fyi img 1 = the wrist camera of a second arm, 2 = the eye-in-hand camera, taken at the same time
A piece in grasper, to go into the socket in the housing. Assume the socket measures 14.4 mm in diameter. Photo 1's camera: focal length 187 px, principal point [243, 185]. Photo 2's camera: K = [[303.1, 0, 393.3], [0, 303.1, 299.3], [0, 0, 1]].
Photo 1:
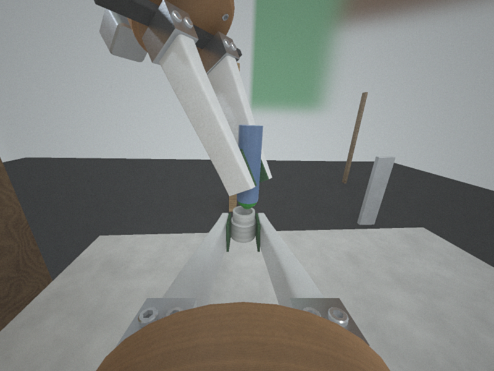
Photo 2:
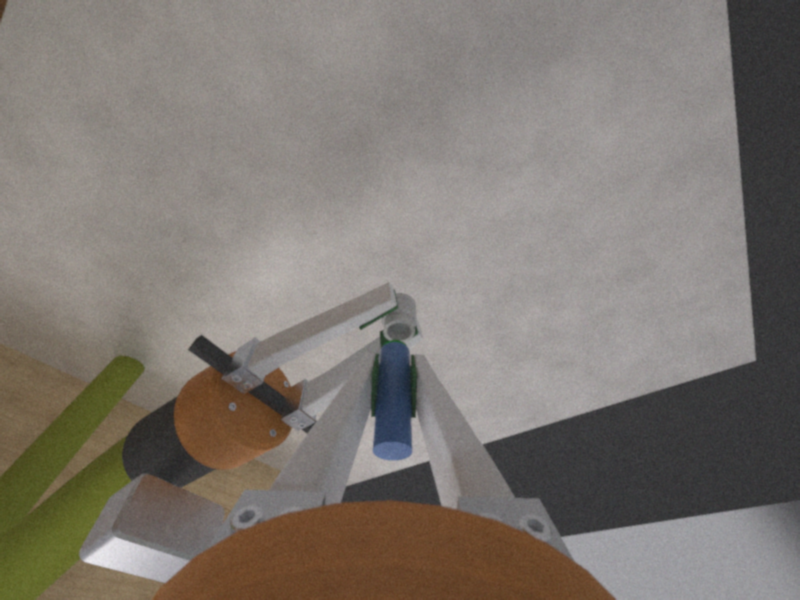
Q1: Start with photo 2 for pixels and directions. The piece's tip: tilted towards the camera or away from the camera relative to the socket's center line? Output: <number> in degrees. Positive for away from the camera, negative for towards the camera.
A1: 0
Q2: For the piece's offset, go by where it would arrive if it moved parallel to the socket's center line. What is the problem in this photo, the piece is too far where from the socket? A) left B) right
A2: A
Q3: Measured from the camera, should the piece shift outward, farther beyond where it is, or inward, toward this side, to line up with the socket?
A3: Inward
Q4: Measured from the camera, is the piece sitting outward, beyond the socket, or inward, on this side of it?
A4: Outward
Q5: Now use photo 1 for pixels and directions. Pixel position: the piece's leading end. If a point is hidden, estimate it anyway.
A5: [247, 207]
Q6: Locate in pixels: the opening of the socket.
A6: [243, 210]
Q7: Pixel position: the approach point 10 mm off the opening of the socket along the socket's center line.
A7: [244, 199]
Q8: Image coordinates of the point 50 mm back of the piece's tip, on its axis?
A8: [250, 142]
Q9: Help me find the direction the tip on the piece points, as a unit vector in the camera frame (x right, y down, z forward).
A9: [-0.04, 0.94, 0.34]
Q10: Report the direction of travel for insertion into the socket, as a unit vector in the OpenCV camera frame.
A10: [-0.04, 0.94, 0.35]
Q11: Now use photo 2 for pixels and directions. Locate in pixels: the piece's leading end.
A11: [395, 343]
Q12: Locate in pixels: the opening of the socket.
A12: [399, 331]
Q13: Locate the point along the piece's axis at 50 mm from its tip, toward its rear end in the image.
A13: [393, 425]
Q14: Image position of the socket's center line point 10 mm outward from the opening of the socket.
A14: [398, 344]
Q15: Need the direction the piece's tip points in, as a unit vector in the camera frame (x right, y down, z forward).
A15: [0.02, -0.62, 0.78]
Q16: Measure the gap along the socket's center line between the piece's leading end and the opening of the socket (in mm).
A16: 5 mm
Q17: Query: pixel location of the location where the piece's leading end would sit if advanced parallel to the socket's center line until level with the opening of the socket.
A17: [395, 336]
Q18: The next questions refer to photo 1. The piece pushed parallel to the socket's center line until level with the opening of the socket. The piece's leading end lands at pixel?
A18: [246, 213]
